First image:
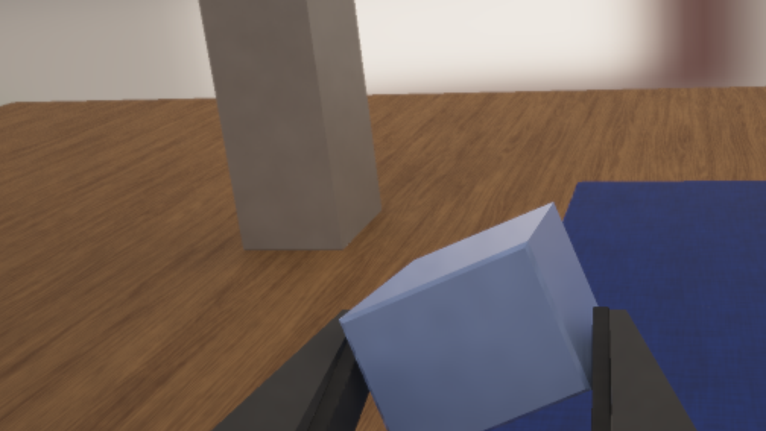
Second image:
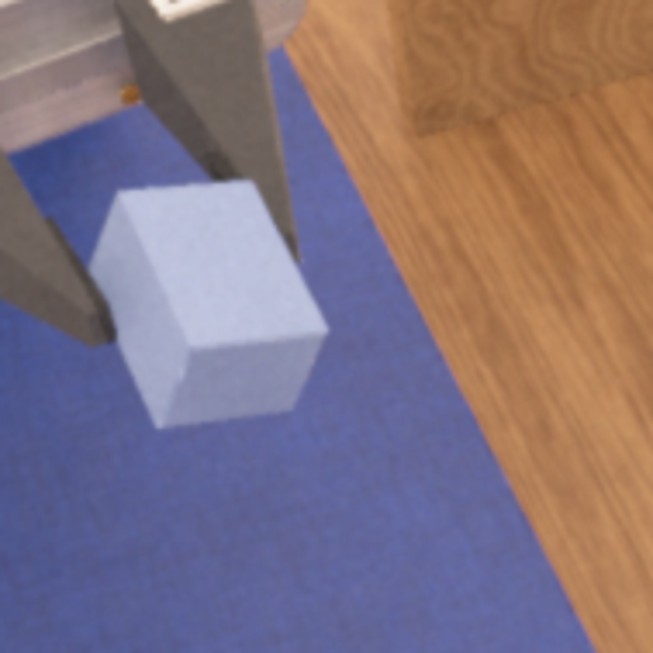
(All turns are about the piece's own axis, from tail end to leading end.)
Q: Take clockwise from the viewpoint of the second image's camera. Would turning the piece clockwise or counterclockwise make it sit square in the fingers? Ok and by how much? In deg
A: counterclockwise, 23°
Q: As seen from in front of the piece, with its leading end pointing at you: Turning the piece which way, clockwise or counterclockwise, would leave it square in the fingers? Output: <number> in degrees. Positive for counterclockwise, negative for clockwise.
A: 23
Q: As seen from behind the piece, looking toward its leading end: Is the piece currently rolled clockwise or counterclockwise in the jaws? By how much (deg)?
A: counterclockwise, 23°
